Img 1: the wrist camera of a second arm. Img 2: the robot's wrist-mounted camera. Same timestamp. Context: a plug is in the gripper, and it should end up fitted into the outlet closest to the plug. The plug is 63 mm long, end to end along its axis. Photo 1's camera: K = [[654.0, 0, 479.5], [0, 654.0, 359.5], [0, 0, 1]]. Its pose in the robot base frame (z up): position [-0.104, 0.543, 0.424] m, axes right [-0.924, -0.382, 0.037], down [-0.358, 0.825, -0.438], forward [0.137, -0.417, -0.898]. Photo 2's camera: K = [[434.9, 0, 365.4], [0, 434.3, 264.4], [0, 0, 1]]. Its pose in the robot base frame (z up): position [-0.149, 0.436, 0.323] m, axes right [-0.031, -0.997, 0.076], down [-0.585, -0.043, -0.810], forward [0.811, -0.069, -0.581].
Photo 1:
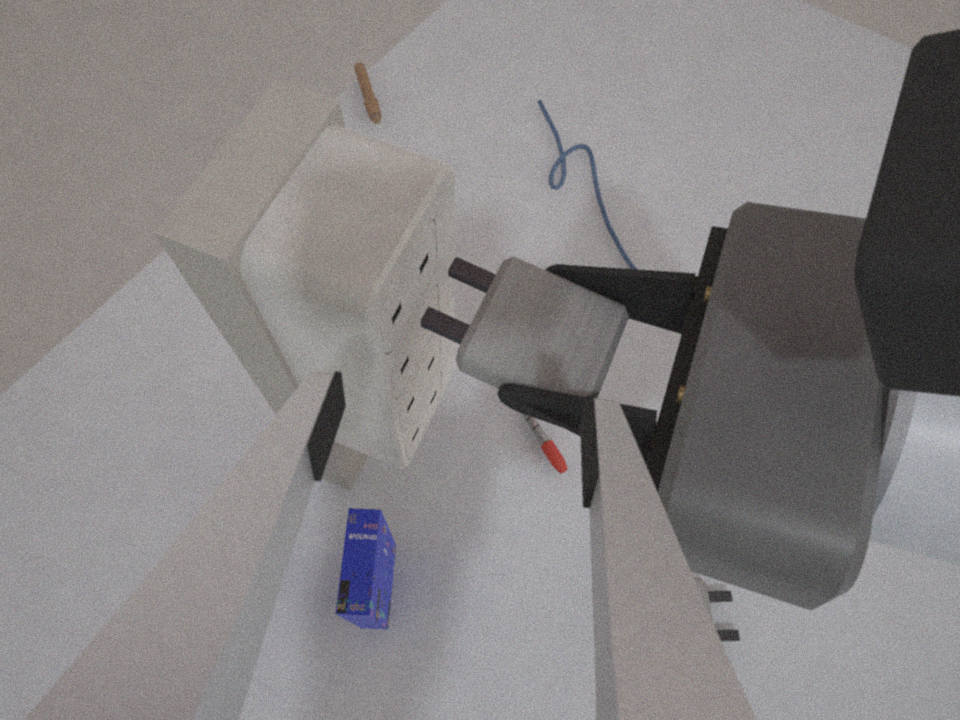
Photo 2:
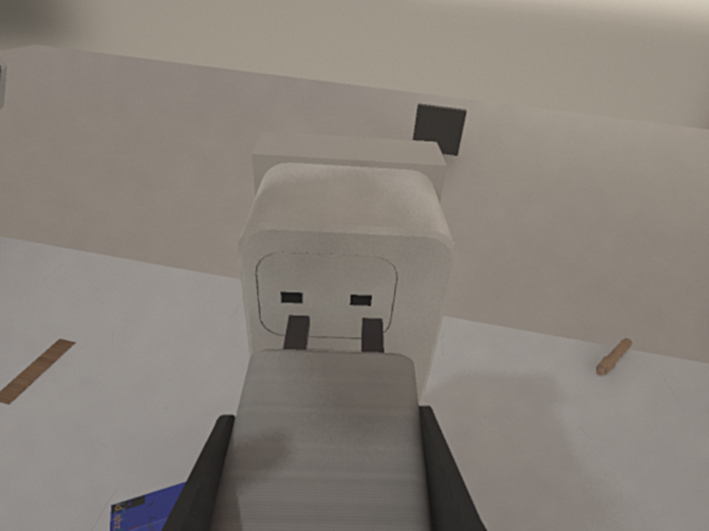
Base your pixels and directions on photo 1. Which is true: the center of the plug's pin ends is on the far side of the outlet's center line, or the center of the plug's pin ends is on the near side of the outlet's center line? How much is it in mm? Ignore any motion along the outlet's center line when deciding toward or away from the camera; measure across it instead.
far side, 2.3 mm

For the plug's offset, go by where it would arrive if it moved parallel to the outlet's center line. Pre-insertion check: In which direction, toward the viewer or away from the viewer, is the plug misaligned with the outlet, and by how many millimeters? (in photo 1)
Away from the viewer, 2.3 mm

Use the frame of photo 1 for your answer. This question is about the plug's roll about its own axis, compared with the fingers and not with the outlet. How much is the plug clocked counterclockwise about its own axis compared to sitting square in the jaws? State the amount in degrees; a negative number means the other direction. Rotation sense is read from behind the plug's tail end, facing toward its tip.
-2

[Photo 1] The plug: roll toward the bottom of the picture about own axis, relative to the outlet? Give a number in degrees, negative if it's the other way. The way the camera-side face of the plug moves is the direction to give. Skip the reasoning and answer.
1

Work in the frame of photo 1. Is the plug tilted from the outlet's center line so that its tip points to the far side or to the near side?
near side

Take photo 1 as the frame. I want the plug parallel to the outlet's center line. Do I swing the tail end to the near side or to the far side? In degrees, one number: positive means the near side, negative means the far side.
4

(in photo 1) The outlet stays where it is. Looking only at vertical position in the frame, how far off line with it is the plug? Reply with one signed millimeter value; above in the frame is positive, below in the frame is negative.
+2.5 mm

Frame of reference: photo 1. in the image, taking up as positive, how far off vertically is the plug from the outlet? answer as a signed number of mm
+2.5 mm

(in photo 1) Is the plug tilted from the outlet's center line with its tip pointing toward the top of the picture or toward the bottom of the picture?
up

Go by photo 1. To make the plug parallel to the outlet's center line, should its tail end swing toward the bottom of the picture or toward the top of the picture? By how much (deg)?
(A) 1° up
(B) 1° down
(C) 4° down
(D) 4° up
D
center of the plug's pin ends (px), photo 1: [437, 290]
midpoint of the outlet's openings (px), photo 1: [410, 287]
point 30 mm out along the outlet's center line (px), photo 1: [491, 318]
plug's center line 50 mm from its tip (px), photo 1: [570, 350]
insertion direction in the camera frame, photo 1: [-0.92, -0.36, 0.14]
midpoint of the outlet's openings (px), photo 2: [326, 299]
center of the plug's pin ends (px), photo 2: [335, 319]
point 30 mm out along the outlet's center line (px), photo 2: [321, 372]
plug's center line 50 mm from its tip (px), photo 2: [324, 492]
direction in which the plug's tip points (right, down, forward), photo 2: [0.00, -0.66, 0.75]
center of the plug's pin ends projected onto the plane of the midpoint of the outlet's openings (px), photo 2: [336, 301]
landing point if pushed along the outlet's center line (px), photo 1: [414, 281]
